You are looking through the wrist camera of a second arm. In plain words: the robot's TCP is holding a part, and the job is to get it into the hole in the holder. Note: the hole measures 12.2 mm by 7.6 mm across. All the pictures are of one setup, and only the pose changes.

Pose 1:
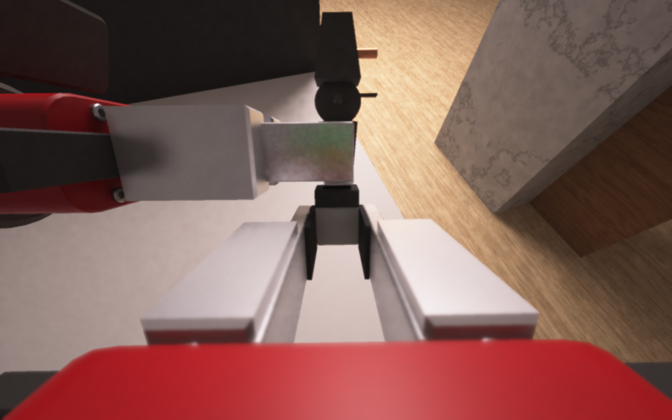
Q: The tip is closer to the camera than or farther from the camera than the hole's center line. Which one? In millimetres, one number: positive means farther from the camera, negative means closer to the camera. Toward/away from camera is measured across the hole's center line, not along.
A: -4.9
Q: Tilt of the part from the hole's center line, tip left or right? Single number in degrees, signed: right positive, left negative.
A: -0.4
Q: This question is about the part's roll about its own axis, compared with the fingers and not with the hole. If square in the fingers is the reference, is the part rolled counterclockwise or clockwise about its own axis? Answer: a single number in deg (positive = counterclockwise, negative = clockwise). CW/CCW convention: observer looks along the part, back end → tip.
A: 0.0
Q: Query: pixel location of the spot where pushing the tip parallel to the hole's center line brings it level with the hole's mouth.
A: (338, 189)
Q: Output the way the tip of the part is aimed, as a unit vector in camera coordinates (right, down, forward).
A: [0.01, 0.97, 0.25]

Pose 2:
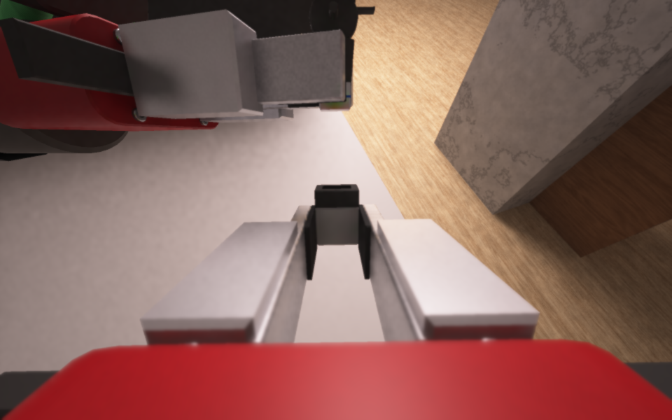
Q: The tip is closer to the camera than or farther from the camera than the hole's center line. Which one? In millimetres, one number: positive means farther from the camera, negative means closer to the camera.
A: 0.0
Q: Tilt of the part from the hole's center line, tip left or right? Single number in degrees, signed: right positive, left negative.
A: -0.3
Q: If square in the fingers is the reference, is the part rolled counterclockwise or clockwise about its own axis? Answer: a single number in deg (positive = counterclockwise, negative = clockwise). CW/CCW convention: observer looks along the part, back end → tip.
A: 12.7
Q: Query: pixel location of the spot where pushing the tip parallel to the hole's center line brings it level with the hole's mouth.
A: (336, 187)
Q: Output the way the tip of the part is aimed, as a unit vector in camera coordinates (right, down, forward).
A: [0.01, 0.96, 0.29]

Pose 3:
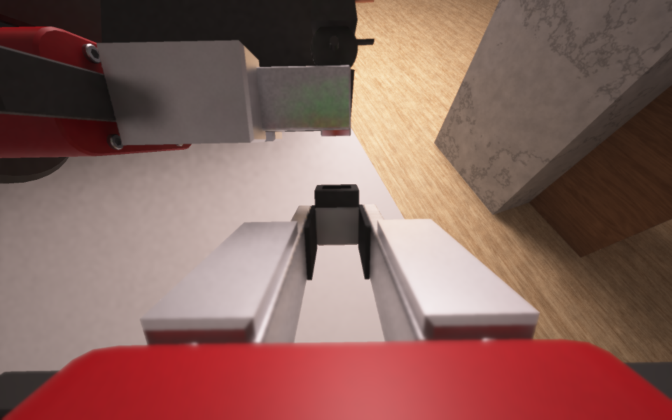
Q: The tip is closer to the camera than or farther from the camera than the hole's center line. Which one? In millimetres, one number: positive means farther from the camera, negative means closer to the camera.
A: 0.0
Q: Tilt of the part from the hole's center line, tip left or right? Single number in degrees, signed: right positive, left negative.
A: 0.0
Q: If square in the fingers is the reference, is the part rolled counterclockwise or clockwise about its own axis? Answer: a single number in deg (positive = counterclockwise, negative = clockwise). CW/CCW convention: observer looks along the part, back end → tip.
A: 0.0
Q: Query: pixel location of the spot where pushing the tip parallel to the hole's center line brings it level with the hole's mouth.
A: (336, 187)
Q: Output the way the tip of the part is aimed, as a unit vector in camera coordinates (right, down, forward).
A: [0.02, 0.96, 0.28]

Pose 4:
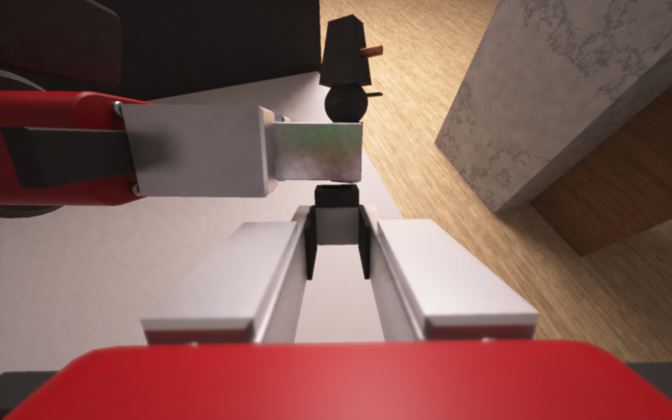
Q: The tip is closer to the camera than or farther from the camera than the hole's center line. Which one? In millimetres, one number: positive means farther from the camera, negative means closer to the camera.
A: 0.2
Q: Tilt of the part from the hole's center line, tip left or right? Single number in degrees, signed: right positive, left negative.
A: -0.4
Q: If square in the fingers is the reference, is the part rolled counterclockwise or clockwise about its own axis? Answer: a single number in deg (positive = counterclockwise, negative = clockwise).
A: -31.8
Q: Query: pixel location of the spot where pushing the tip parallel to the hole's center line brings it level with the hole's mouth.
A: (345, 186)
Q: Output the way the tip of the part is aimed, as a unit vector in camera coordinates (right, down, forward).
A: [0.01, 0.96, 0.29]

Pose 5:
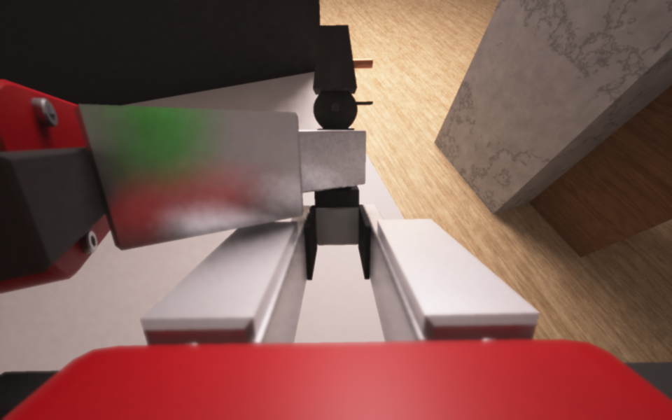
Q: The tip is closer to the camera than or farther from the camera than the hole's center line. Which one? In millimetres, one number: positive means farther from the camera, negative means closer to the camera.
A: 0.0
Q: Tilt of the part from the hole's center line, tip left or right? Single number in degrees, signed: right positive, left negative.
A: 0.0
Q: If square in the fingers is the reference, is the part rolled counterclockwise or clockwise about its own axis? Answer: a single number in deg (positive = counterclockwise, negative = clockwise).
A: -31.6
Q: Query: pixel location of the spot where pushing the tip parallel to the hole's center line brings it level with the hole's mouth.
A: (336, 187)
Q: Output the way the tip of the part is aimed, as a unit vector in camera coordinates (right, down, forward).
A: [0.02, 0.96, 0.28]

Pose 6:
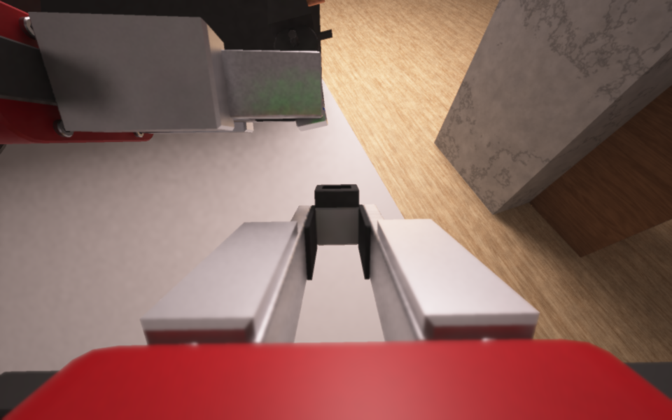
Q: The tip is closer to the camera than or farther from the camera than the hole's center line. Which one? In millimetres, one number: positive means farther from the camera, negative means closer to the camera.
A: -0.5
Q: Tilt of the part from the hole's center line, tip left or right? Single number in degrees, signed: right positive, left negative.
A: 9.9
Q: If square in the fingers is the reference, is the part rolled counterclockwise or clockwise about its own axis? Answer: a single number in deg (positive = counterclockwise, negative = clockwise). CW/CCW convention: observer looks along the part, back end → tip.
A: -6.8
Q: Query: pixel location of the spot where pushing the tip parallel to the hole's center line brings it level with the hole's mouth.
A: (315, 187)
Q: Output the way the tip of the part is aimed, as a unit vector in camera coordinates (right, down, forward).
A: [0.20, 0.98, 0.05]

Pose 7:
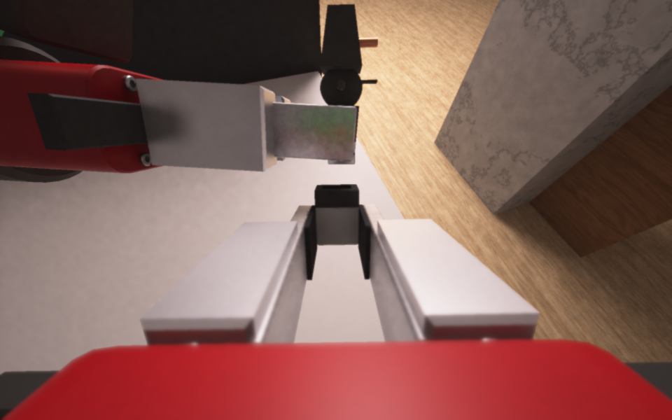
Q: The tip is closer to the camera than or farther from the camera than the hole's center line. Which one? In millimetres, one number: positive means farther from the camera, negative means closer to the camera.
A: 7.1
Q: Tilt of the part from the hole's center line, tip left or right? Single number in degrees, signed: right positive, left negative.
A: -0.6
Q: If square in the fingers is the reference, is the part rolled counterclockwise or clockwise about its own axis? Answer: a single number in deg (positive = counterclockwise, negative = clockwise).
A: 0.1
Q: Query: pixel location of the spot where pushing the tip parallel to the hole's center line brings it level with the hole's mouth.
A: (341, 183)
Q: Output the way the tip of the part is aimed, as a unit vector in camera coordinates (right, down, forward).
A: [0.01, 0.96, 0.29]

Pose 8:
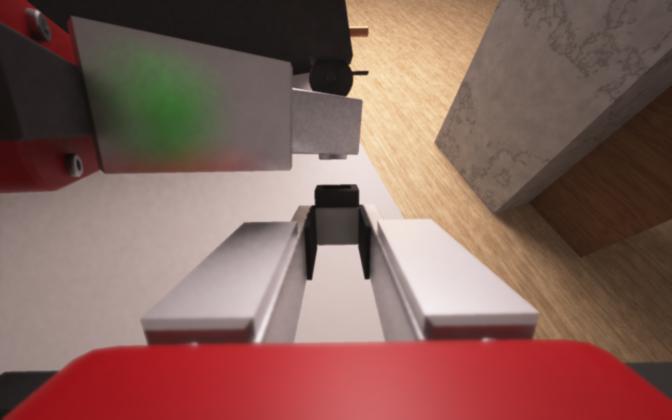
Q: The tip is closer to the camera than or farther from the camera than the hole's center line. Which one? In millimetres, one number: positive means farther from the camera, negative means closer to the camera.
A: 4.3
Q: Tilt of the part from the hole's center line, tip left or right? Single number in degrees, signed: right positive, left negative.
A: -0.1
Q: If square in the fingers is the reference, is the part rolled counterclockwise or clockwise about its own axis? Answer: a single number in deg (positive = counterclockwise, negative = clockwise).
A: -28.6
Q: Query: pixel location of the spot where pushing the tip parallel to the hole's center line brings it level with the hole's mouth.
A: (333, 185)
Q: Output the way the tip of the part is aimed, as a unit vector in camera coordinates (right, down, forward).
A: [0.02, 0.95, 0.31]
